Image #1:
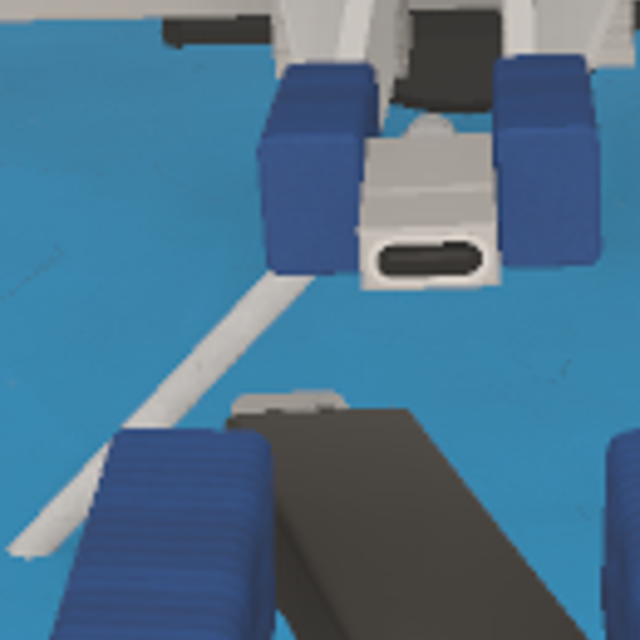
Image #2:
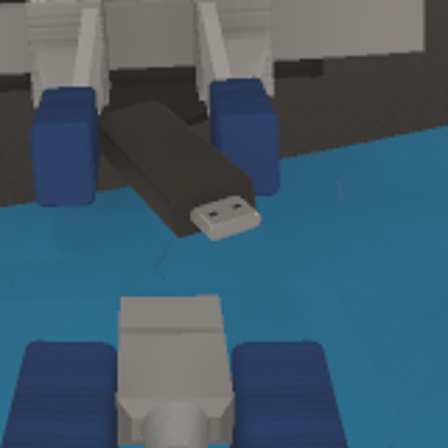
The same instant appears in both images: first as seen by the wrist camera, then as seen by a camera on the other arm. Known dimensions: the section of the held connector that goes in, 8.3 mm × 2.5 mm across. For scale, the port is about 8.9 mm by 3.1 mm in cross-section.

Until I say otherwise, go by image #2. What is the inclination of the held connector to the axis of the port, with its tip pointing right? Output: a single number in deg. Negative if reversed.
+19

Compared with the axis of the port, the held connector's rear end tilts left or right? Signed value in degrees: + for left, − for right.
+19

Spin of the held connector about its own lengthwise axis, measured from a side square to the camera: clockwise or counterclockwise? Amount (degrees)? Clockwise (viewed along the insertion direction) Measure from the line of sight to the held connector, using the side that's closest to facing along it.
33 degrees counterclockwise

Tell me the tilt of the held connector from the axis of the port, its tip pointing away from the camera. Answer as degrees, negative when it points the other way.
+3

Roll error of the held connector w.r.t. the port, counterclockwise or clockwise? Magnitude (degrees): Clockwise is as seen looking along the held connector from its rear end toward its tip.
9 degrees clockwise
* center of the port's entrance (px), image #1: (429, 259)
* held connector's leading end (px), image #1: (287, 407)
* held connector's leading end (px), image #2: (235, 227)
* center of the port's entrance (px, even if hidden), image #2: (169, 316)
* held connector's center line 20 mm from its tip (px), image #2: (182, 177)
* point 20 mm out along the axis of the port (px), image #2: (165, 245)
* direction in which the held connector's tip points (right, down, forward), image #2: [0.37, 0.16, -0.91]
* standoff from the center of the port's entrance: 25.7 mm
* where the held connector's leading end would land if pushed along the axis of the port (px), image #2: (252, 313)
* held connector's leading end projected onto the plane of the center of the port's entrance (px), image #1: (310, 262)
